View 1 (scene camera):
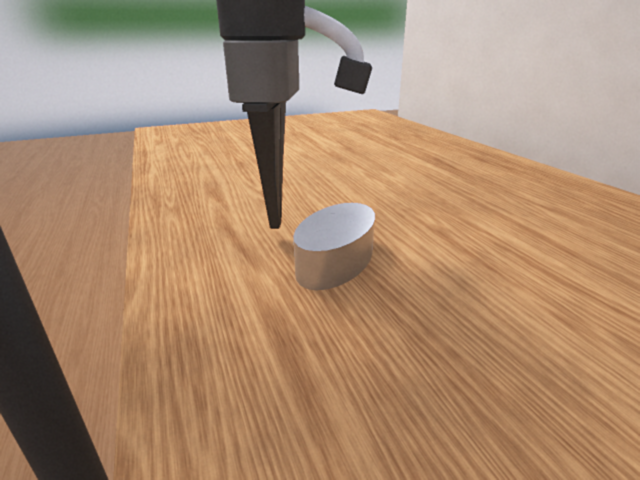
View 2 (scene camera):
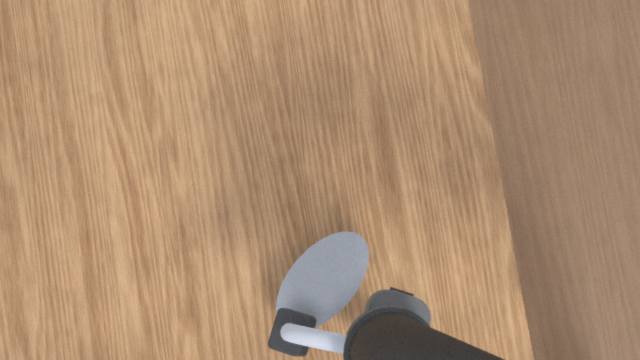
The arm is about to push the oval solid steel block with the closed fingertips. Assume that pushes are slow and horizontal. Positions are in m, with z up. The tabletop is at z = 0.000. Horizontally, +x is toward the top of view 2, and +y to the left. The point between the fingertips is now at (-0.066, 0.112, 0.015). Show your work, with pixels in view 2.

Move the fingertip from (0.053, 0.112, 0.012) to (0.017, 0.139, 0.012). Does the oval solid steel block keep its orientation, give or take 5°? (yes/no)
Center of mass: (322, 281)
Path: (376, 209) to (347, 247)
Looking along the push, its line passes 0.001 m right of the center of mass.
That leaves almost no lever to turn it.
Answer: yes
